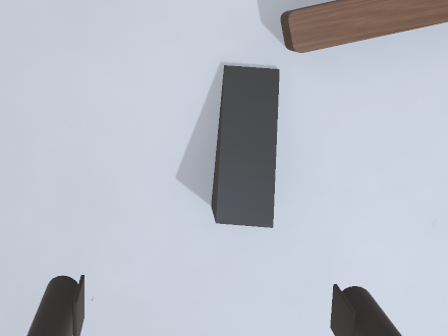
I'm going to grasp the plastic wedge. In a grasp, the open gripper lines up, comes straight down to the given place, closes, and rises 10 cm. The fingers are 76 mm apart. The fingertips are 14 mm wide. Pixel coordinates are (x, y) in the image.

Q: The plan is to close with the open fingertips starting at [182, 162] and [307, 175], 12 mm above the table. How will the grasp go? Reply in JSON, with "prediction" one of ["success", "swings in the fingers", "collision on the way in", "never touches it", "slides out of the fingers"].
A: {"prediction": "success"}
